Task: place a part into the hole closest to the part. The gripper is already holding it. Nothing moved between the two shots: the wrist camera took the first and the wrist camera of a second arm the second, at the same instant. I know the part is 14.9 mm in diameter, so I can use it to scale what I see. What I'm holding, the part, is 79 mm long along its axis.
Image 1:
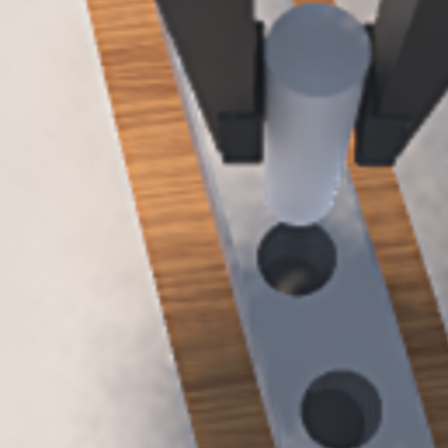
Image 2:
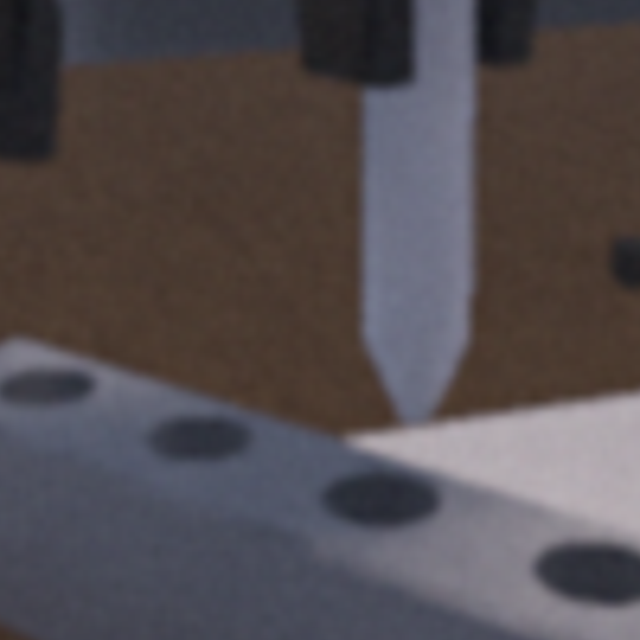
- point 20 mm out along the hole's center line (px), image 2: (382, 378)
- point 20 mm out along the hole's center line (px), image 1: (301, 232)
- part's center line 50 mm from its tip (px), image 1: (308, 124)
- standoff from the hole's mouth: 0.015 m
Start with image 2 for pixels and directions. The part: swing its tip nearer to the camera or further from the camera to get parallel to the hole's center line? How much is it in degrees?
further, 1 degree
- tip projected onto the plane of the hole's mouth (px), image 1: (294, 229)
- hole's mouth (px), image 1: (297, 257)
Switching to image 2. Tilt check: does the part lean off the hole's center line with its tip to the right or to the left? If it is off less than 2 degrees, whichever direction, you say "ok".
ok
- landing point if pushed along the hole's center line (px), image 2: (413, 514)
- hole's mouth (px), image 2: (381, 498)
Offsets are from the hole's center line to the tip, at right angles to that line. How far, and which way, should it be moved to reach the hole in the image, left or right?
5 mm left
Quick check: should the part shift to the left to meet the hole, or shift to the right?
It should shift to the left.
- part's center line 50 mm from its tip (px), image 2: (417, 85)
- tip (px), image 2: (415, 420)
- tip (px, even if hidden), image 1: (296, 208)
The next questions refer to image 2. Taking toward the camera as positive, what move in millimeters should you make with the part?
-5 mm
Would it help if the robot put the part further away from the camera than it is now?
Yes
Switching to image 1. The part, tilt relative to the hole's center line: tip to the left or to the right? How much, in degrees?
0 degrees
